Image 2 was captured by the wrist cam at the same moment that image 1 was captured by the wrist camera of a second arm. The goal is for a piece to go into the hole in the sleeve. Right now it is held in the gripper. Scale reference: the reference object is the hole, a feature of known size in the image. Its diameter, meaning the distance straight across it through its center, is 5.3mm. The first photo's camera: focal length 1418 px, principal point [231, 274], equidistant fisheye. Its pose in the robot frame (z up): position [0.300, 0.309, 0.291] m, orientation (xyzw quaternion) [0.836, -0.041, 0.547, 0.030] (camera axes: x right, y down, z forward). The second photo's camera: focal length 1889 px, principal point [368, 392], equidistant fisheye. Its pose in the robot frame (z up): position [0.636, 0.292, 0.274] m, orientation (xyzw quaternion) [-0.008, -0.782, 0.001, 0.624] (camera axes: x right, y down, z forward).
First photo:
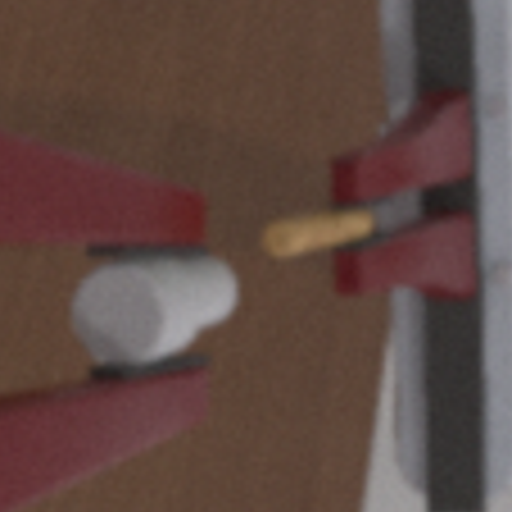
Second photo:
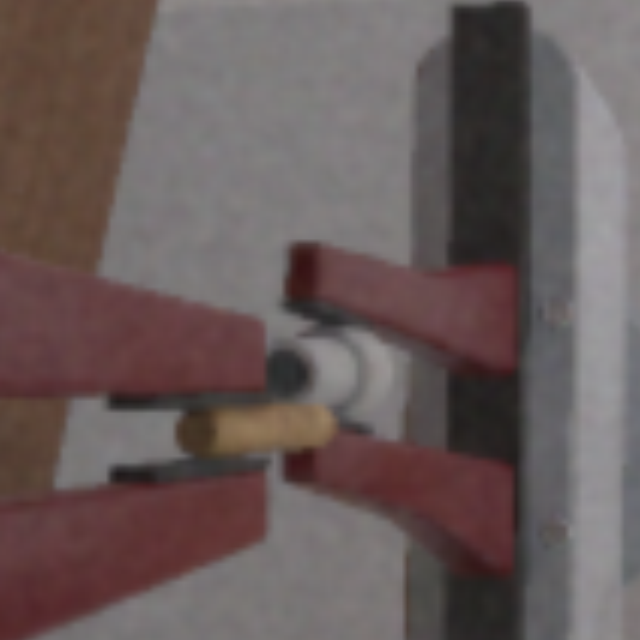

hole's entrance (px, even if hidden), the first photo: [206, 289]
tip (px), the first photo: [276, 239]
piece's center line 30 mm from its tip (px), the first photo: [350, 224]
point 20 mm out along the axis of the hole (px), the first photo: [264, 272]
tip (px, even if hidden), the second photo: [315, 425]
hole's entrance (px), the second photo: [283, 373]
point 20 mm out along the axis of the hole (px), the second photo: [217, 374]
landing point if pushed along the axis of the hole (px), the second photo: [339, 423]
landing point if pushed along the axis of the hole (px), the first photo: [252, 245]
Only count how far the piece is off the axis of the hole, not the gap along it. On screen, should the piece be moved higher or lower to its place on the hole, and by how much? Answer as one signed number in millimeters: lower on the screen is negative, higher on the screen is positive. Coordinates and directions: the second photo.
+5.3 mm
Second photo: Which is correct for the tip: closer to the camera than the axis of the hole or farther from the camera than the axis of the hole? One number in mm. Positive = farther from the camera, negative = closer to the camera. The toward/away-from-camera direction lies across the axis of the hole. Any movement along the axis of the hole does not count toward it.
-5.7
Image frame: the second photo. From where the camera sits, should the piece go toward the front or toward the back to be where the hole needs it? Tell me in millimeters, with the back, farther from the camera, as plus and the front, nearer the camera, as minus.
+5.7 mm
